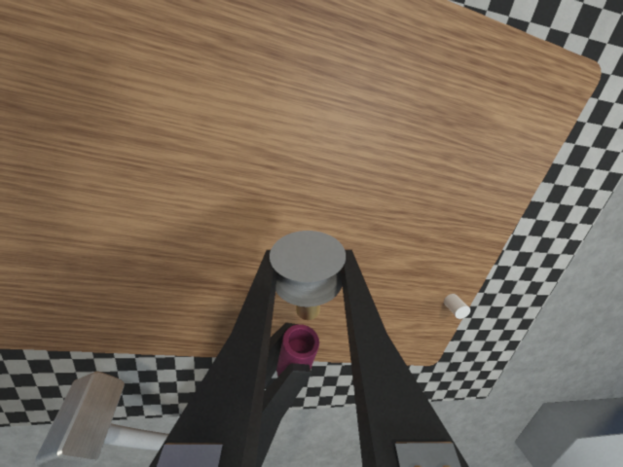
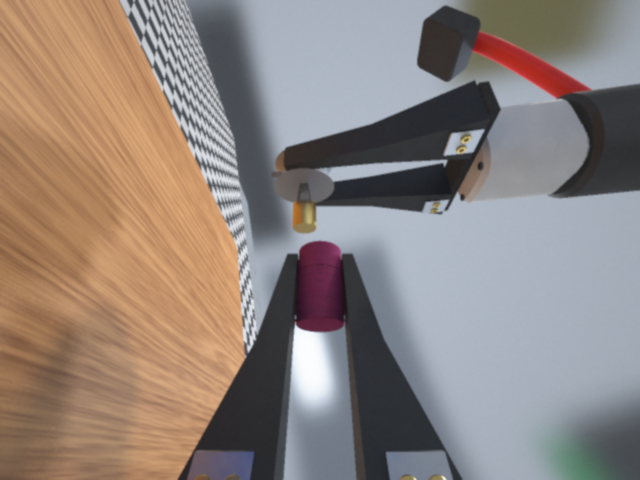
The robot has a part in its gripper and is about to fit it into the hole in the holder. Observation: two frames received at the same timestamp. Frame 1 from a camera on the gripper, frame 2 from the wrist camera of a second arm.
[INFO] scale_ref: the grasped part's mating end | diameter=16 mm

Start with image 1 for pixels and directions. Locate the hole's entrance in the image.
(301, 340)
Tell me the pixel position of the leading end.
(308, 310)
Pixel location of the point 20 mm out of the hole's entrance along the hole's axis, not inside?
(306, 323)
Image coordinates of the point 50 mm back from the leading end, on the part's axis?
(307, 256)
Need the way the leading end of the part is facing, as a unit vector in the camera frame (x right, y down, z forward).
[-0.01, 0.79, 0.61]
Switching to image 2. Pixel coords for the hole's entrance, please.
(320, 252)
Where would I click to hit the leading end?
(304, 228)
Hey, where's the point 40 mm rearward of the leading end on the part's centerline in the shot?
(304, 179)
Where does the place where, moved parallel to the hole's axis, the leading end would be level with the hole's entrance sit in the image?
(303, 254)
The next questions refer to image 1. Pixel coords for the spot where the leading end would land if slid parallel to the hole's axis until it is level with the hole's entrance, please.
(303, 327)
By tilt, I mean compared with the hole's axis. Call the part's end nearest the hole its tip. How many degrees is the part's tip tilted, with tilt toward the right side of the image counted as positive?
10°
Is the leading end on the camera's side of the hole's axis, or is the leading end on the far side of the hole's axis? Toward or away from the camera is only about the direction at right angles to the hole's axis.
far side
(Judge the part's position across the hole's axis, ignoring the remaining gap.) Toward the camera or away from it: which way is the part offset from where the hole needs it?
Away
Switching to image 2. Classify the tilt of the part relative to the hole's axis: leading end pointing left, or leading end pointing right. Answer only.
right
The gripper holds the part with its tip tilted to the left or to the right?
The tip is tilted to the right.
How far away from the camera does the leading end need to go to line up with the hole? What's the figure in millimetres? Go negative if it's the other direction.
-2.9
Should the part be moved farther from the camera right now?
No
